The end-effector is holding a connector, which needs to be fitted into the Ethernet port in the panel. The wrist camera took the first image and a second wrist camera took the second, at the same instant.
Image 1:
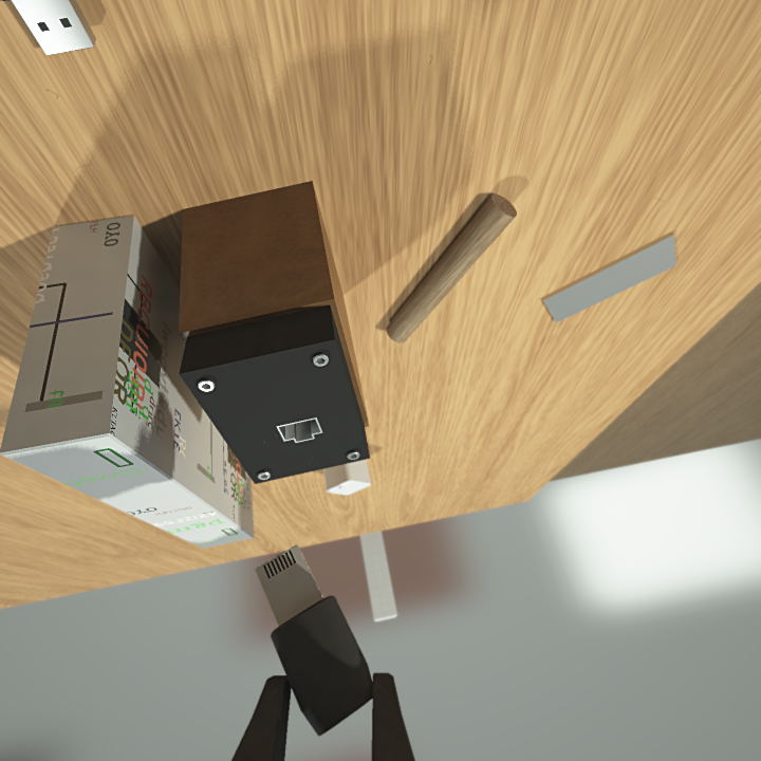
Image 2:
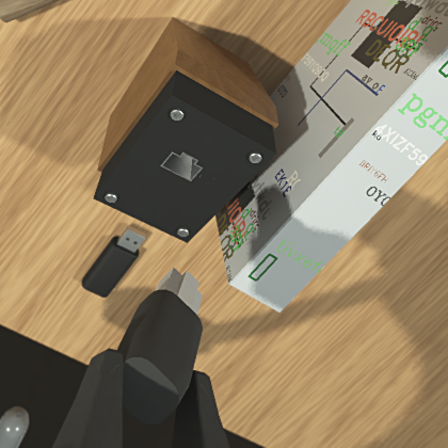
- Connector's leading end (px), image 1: [278, 558]
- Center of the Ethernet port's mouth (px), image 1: [300, 429]
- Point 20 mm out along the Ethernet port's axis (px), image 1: [302, 481]
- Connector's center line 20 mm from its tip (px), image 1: [312, 634]
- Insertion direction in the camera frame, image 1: [-0.16, -0.70, 0.69]
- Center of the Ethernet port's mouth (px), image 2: [181, 166]
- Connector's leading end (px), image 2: [181, 287]
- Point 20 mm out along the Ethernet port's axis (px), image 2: [176, 208]
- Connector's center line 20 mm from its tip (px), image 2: [164, 333]
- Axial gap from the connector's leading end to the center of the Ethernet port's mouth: 44 mm
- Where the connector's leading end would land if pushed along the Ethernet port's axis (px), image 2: [190, 180]
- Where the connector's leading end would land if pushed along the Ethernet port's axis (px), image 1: [277, 427]
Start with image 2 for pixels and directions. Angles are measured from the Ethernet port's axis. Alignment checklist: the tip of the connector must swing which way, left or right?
left
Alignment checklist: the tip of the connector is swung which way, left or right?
right
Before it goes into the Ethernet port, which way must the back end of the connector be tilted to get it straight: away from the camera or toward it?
The back end must be tilted 24° away from the camera.
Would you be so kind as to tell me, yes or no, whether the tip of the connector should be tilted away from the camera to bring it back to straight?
No
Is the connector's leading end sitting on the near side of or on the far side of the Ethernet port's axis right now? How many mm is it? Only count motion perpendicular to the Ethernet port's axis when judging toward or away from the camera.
6 mm to the far side
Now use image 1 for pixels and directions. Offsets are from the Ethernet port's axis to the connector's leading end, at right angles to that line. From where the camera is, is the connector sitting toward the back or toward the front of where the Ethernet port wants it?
front
